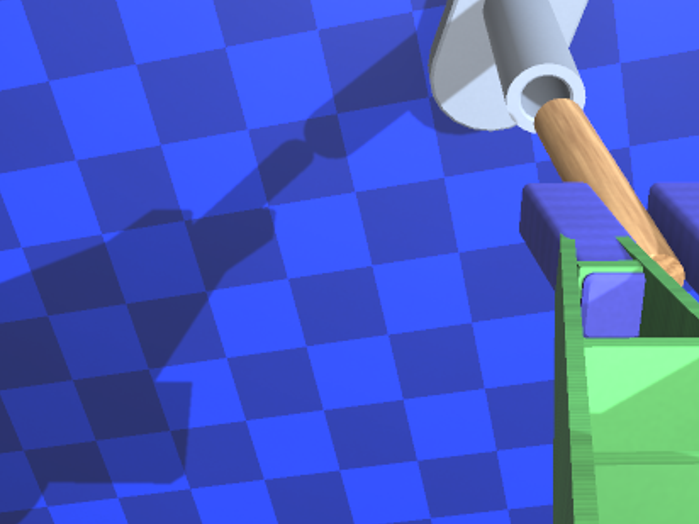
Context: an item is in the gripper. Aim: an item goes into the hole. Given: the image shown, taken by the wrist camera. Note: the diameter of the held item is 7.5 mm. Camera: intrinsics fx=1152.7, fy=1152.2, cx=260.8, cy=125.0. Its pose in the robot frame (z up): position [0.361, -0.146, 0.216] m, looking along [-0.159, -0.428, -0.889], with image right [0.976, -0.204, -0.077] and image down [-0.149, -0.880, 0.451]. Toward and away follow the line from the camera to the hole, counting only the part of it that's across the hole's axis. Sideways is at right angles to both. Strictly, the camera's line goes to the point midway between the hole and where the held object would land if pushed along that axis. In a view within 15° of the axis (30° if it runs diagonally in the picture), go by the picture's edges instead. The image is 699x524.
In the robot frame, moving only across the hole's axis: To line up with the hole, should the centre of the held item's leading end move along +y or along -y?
-y
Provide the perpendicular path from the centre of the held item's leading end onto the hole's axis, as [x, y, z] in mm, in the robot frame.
[-0.5, -1.8, 0.0]
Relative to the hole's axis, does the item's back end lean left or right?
Right
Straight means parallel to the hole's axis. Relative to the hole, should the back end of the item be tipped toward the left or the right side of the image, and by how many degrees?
Toward the left side, 6 degrees
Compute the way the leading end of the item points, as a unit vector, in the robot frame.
[-0.10, 0.01, -0.99]
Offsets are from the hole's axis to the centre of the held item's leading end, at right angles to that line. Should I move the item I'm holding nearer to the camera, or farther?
I should move it farther.
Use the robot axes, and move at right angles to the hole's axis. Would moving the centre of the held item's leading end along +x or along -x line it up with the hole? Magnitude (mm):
-x, 0.5 mm
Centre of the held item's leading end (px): (558,120)
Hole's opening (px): (545,99)
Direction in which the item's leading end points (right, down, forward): [-0.03, -0.44, 0.90]
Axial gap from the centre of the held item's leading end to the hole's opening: 11.3 mm
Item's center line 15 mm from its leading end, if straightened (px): (575,169)
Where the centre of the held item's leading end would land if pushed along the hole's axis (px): (547,88)
